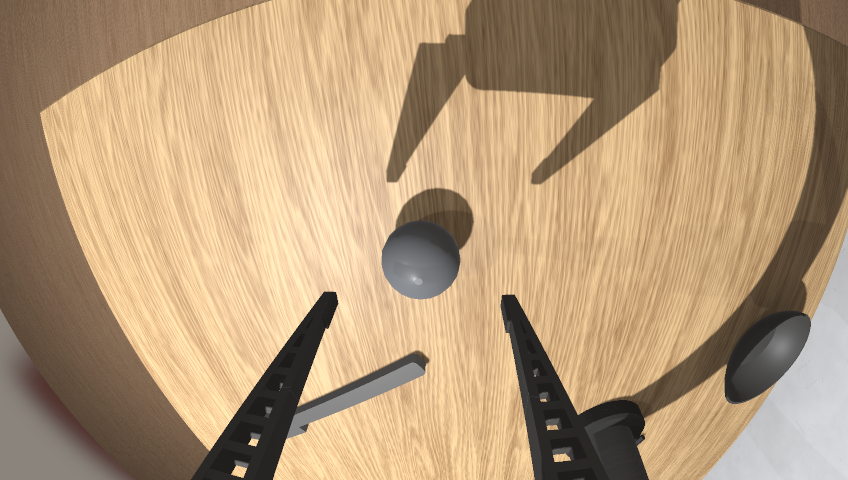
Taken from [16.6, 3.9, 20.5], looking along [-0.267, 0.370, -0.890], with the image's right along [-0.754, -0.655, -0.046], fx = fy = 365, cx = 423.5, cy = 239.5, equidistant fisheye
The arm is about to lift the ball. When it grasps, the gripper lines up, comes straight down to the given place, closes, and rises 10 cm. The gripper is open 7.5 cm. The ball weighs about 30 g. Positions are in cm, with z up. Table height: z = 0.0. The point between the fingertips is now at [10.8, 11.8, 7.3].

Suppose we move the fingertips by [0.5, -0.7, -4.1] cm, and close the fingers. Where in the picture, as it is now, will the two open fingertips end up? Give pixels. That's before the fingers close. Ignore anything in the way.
[355, 241] and [493, 242]

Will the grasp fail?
Yes.

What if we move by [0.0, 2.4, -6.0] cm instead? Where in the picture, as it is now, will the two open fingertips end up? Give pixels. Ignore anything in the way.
[340, 263] and [459, 265]

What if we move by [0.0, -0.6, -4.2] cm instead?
[361, 247] and [498, 248]
